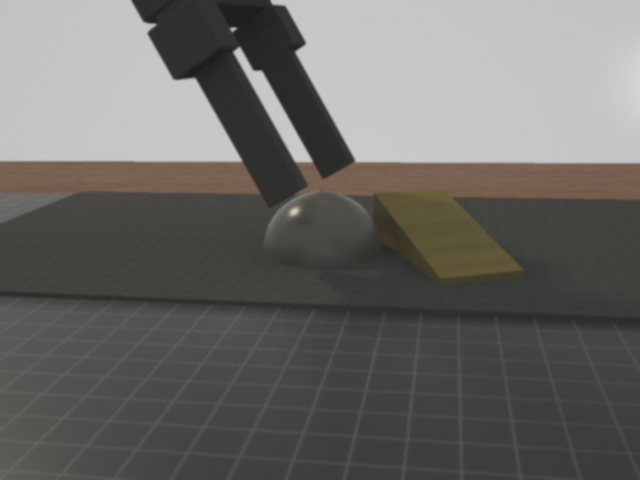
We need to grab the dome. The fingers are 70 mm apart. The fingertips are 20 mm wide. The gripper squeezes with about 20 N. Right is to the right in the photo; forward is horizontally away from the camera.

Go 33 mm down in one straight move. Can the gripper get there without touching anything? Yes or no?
No
